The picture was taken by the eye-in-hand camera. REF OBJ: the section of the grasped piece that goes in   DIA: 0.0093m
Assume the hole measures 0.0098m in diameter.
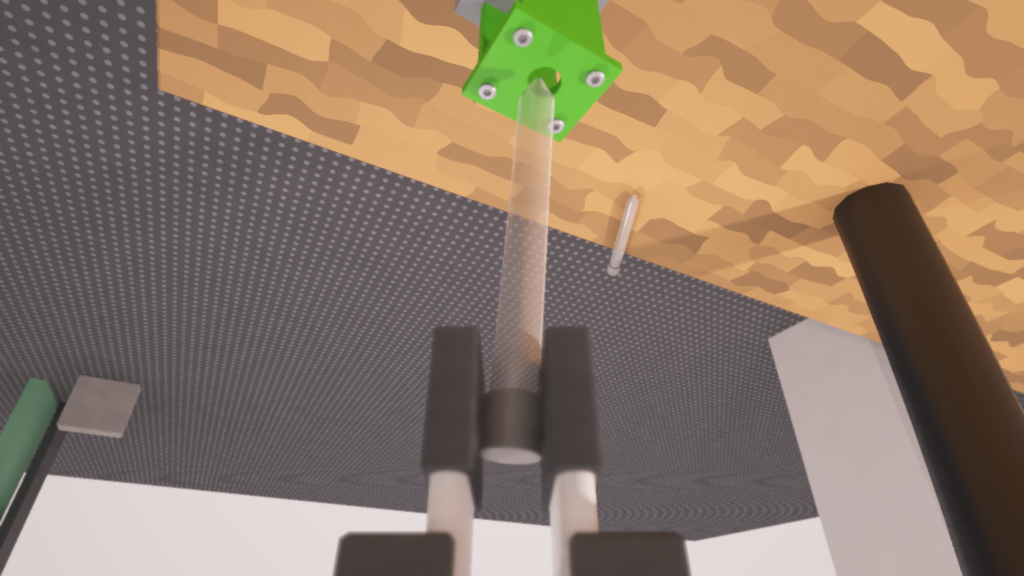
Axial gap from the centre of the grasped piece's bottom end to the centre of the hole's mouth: 4.1 mm
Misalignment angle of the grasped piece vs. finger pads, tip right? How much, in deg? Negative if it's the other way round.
4
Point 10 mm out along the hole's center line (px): x=545, y=105
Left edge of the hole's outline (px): x=526, y=84
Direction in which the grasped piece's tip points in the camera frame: [0.08, -0.85, 0.52]
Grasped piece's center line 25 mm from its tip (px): x=533, y=146
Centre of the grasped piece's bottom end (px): x=538, y=81
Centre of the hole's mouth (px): x=544, y=82
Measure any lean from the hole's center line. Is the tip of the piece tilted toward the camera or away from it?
toward
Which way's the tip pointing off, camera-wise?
Toward the camera.
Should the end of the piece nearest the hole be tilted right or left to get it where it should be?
left
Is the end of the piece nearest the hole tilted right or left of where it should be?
right
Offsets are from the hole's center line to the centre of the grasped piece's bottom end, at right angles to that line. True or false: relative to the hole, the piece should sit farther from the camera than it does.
True
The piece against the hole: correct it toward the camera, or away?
away
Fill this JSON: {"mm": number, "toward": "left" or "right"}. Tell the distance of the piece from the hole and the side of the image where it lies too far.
{"mm": 1.6, "toward": "left"}
